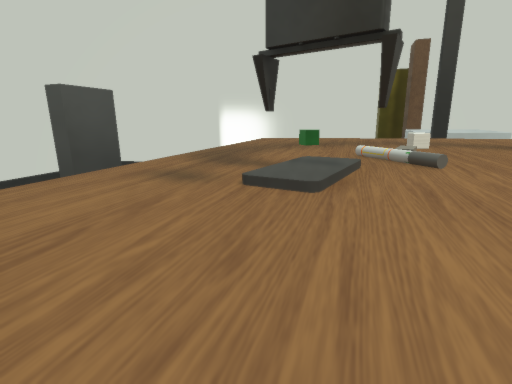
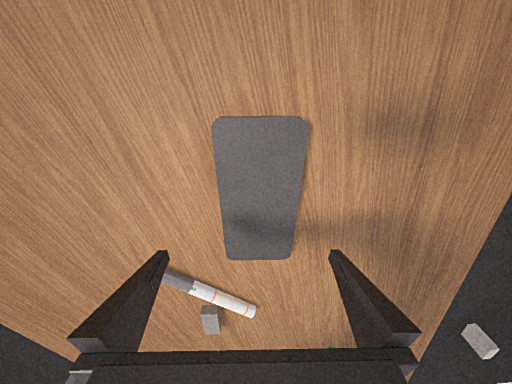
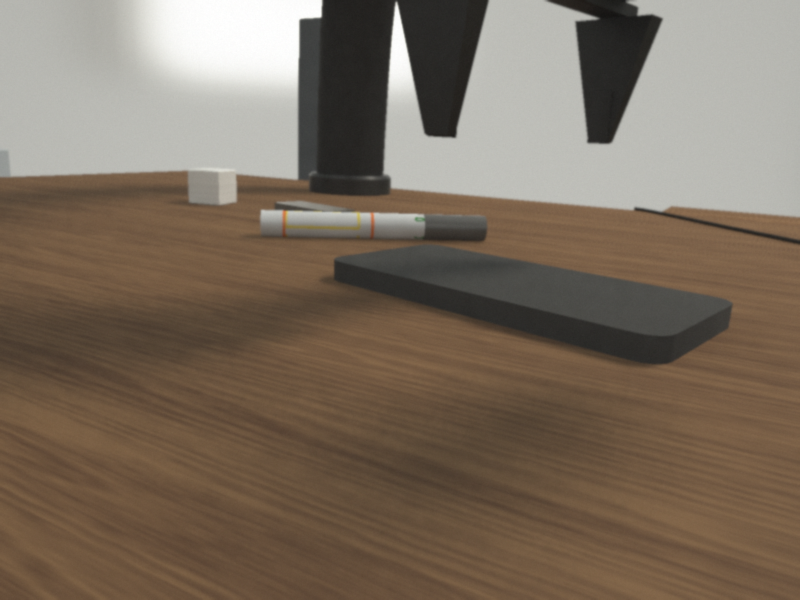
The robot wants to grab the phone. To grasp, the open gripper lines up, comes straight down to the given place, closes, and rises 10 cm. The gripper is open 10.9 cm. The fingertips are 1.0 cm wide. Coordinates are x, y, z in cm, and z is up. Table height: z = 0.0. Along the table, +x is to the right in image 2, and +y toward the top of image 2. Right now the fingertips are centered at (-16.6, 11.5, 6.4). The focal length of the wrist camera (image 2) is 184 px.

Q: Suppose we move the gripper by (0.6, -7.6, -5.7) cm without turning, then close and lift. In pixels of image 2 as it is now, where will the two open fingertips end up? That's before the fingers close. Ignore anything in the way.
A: (209, 260) and (303, 259)

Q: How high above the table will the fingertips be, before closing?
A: 0.7 cm

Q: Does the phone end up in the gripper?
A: No.

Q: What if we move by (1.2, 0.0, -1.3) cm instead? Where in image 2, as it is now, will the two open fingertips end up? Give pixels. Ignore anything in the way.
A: (192, 240) and (339, 240)

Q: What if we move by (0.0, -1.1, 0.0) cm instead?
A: (172, 265) and (326, 264)

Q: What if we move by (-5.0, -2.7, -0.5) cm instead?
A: (113, 274) and (255, 273)

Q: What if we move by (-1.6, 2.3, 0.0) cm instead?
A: (133, 228) and (311, 228)
